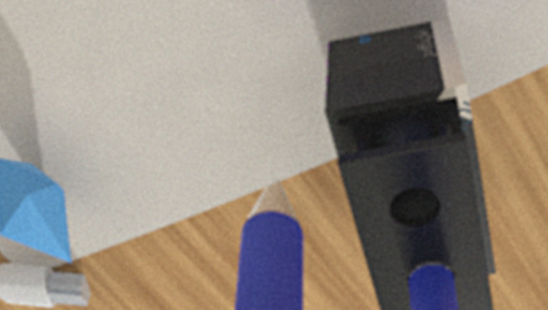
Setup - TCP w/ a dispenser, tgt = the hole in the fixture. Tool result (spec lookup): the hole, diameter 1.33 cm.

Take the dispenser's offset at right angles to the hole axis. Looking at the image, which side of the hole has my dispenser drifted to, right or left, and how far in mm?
Left, 33 mm
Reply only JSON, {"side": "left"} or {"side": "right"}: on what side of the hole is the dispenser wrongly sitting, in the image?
{"side": "left"}
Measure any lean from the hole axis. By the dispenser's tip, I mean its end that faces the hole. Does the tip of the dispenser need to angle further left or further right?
Further right
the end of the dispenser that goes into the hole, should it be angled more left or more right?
right
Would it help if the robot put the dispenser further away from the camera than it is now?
Yes
